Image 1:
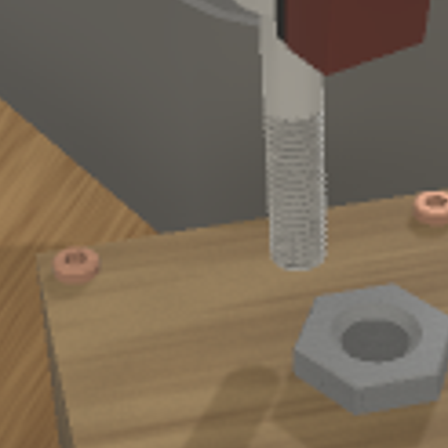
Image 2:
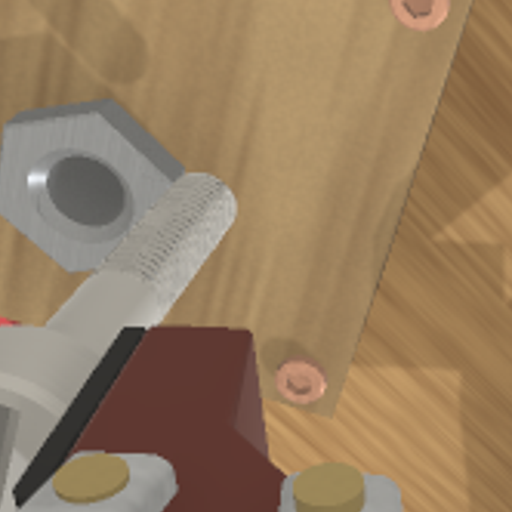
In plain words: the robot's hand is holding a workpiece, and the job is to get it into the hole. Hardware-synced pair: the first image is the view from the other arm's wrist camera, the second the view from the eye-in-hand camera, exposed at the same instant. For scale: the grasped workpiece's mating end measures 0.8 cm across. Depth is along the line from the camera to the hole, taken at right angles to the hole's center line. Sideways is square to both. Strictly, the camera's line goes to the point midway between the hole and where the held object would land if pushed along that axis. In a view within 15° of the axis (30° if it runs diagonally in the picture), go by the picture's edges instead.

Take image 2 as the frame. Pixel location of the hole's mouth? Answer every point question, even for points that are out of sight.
[81, 197]

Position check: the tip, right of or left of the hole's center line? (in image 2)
Right

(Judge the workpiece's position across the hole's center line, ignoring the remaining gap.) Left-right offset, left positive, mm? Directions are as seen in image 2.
-11 mm

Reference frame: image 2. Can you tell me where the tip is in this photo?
[203, 202]

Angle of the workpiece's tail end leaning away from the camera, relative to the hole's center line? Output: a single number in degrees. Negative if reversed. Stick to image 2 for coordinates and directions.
-1

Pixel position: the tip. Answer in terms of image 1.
[298, 255]

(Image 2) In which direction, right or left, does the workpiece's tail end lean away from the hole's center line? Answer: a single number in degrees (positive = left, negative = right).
2

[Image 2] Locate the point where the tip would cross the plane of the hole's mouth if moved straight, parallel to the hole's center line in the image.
[213, 189]

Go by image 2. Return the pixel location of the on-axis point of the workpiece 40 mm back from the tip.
[56, 384]

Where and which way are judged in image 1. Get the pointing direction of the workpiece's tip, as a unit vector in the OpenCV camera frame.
[0.05, 0.82, 0.57]

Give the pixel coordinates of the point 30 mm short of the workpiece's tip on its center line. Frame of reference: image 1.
[292, 73]

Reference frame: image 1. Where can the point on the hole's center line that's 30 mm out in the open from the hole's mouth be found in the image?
[379, 145]

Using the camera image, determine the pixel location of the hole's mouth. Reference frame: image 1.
[375, 331]

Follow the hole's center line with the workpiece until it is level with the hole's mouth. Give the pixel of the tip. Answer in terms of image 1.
[298, 276]

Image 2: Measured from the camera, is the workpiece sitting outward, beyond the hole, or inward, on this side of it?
Inward

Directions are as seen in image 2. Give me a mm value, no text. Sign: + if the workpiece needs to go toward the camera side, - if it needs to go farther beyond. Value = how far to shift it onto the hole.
-12
